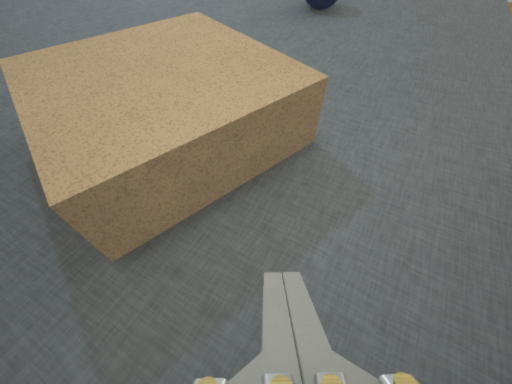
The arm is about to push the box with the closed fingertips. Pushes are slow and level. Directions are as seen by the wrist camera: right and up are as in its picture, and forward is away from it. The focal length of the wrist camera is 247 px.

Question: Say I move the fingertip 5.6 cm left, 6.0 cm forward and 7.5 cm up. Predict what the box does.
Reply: It slides along with almost no turn.

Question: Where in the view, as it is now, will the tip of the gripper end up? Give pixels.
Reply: (181, 129)

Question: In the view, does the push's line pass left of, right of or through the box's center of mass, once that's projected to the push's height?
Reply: Through it

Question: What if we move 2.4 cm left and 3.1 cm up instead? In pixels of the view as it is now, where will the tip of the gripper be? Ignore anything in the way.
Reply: (219, 203)
